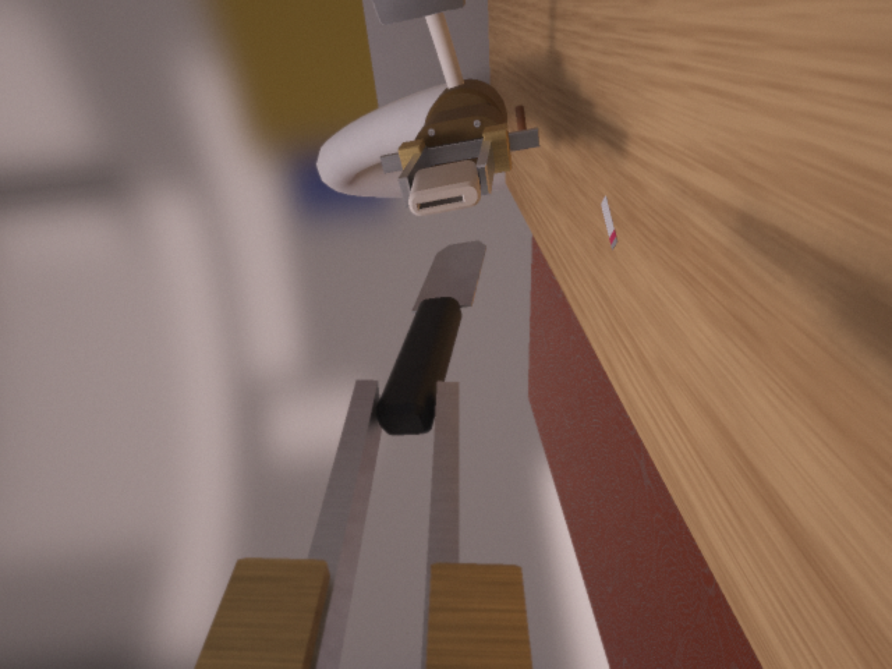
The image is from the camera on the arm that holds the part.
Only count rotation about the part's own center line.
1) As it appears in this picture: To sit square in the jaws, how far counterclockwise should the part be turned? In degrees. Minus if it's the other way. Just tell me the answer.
-14.3
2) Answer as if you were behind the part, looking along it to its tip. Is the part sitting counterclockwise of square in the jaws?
Yes
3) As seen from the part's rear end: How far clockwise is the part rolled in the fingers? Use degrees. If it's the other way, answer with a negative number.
-14.3
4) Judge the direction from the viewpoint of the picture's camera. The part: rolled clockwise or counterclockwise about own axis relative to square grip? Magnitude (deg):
Counterclockwise, 14.3°
